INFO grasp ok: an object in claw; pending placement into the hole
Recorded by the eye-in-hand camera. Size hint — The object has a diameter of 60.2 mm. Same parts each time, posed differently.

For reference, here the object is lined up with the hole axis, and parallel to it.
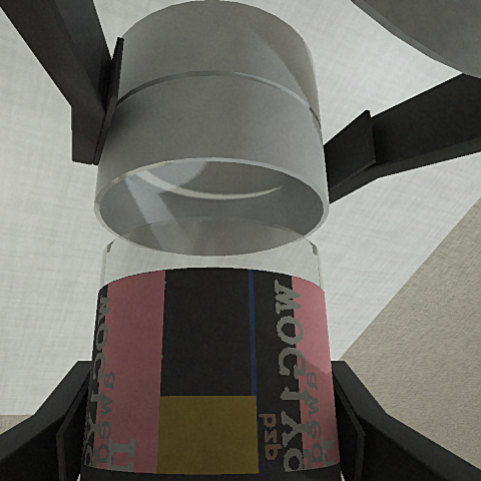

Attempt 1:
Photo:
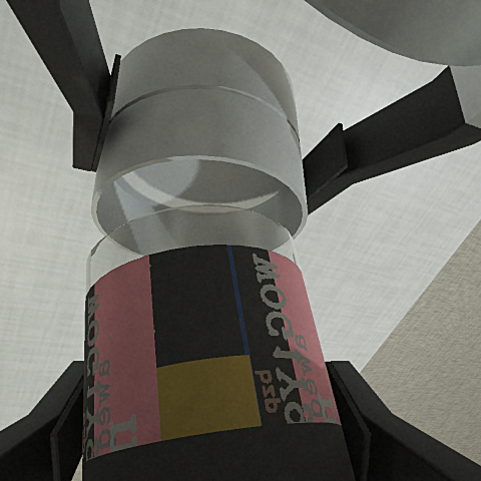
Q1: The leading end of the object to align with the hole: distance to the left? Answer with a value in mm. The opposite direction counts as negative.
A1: -2
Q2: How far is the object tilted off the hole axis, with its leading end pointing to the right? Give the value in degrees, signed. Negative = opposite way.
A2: -7.4
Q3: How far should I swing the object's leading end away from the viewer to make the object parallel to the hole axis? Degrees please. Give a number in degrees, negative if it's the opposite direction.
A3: -3.4
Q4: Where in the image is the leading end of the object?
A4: [192, 260]
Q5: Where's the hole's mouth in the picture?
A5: [200, 222]
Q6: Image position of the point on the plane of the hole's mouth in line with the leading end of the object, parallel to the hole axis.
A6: [193, 218]
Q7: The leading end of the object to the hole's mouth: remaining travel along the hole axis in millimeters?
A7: 14 mm
